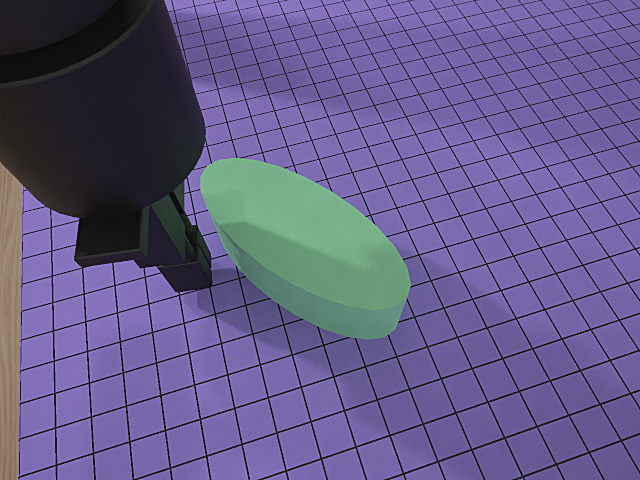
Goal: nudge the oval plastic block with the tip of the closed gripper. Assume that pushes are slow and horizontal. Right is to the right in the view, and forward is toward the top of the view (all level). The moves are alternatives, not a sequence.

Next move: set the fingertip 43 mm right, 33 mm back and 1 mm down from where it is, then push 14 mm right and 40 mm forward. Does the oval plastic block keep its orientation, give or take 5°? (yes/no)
yes

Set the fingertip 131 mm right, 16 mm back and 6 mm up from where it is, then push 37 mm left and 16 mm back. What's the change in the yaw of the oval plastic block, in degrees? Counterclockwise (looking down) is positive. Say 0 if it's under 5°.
-18

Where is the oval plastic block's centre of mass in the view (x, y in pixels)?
[300, 247]

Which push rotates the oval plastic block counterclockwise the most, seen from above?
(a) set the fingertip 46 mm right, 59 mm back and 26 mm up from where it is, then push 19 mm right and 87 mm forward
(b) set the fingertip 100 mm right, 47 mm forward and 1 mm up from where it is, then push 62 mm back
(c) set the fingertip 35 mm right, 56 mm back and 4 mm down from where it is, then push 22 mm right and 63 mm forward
(a)

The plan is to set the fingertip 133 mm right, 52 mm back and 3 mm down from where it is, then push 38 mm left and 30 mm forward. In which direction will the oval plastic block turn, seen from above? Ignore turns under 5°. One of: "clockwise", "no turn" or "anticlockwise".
no turn
